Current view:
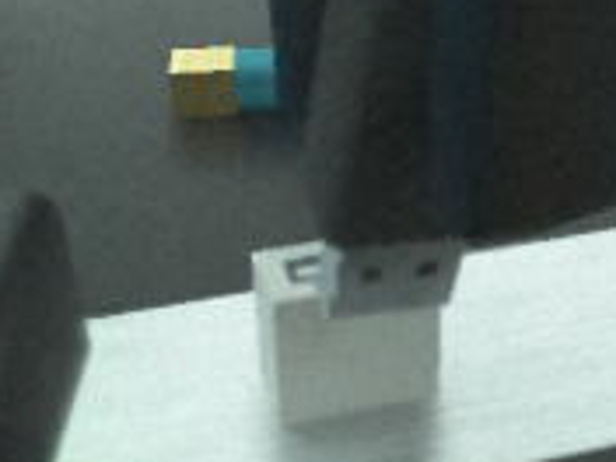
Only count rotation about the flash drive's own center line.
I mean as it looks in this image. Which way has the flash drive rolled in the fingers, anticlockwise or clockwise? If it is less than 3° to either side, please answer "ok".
clockwise

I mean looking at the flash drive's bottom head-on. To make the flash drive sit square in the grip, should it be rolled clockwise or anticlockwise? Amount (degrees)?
clockwise, 14°

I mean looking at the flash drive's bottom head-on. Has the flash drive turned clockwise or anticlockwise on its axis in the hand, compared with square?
anticlockwise

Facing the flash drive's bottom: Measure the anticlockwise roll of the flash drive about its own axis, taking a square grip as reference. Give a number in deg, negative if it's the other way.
+14
